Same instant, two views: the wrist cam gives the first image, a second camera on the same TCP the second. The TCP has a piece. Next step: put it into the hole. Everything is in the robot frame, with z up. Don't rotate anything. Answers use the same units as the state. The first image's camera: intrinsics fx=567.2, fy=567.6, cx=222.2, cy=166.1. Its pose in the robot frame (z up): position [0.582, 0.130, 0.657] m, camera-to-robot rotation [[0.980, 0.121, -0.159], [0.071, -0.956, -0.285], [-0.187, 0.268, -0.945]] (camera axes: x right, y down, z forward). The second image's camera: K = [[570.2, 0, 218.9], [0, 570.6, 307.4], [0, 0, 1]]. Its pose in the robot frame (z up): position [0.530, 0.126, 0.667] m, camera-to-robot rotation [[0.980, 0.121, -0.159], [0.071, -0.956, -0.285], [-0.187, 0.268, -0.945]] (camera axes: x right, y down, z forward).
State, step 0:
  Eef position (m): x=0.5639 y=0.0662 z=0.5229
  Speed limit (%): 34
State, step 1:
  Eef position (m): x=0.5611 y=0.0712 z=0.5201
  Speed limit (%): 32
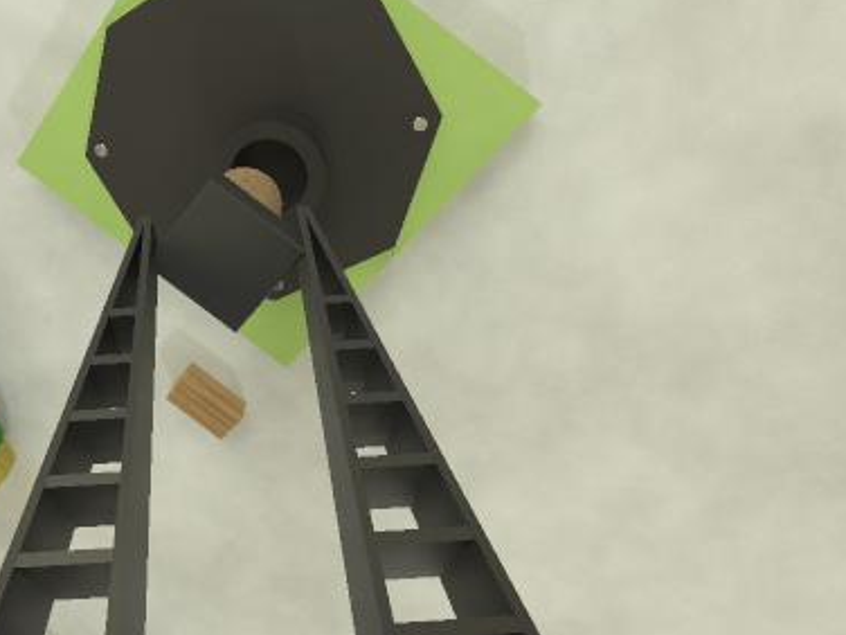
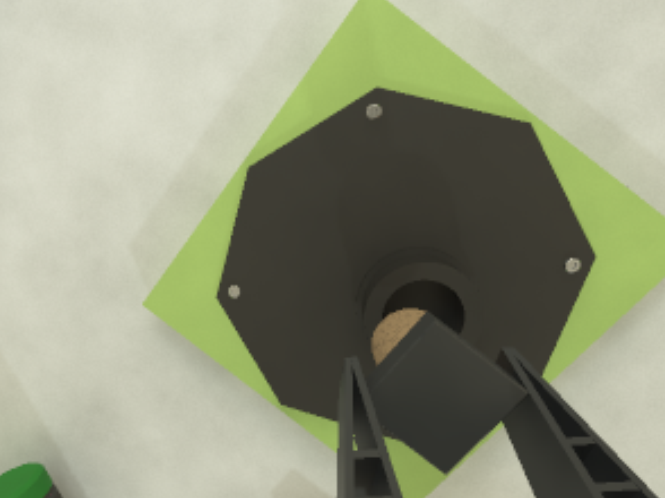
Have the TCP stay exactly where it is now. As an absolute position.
x=0.5611 y=0.0712 z=0.5201
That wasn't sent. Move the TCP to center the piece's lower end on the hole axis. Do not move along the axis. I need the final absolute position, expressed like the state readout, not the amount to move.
x=0.5665 y=0.0763 z=0.5201
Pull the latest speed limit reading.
32%
